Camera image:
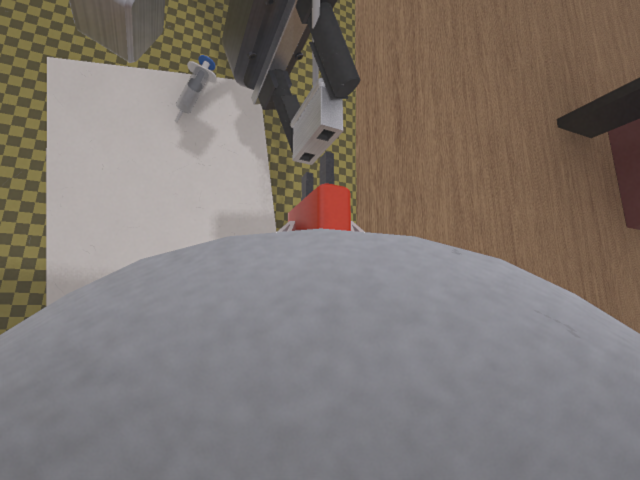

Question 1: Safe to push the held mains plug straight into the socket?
Yes. It's lined up and straight, so guide it straight in.

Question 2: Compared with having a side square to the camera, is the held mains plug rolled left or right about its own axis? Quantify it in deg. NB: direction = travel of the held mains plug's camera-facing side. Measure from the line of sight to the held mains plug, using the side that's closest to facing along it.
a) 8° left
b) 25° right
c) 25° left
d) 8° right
b

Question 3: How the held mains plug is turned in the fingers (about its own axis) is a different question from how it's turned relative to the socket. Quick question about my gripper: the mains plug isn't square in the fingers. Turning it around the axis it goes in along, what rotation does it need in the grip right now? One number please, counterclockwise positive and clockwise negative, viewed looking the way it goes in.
25°

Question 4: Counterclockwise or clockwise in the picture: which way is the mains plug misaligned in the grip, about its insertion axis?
clockwise

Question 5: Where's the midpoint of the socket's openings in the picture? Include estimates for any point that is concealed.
x=315, y=146

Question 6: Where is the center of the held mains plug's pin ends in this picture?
x=316, y=165

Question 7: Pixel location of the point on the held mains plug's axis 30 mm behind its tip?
x=316, y=224

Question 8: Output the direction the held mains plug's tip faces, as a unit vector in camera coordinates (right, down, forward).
[0.00, -0.96, 0.27]

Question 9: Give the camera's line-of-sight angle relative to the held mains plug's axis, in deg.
62°

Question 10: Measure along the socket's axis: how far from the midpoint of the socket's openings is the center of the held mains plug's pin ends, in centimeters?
0.98 cm

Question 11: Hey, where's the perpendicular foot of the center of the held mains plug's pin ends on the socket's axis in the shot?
x=315, y=165

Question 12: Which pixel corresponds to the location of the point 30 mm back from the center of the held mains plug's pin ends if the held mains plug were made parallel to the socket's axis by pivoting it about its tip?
x=316, y=225

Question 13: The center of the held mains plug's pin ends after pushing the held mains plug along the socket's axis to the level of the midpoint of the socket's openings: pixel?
x=316, y=147
